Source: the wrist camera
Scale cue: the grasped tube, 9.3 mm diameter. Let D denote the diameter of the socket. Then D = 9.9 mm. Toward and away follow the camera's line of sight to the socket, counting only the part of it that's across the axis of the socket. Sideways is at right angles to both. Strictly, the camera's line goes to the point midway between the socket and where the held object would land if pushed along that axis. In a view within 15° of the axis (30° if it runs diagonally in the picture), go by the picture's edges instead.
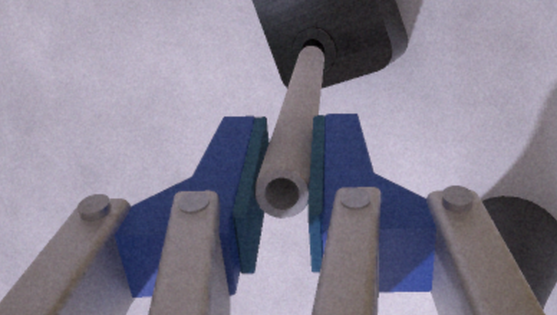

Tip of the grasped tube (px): [311, 58]
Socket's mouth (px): [313, 51]
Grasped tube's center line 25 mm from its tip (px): [307, 75]
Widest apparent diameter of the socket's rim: 25 px
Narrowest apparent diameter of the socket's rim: 23 px
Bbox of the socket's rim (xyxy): [301, 38, 324, 63]
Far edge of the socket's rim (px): [302, 56]
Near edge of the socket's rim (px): [323, 46]
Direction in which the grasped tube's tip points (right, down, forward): [0.01, -0.26, 0.96]
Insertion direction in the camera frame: [0.38, -0.24, 0.90]
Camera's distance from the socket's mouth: 21.5 cm
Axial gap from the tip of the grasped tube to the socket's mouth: 16 mm
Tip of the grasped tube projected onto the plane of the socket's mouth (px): [328, 51]
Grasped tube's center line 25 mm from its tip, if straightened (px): [279, 73]
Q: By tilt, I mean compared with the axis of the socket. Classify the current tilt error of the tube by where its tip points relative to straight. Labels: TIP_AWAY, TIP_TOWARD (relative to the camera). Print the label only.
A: TIP_AWAY
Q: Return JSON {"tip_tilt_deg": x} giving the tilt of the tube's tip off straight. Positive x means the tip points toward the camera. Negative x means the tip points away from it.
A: {"tip_tilt_deg": -19}
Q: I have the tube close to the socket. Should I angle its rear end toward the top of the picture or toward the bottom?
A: Top
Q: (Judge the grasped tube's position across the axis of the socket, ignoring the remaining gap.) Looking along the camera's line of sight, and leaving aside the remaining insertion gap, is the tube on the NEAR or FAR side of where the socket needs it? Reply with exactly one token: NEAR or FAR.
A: NEAR
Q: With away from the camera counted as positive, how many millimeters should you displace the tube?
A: 6 mm
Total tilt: 21°
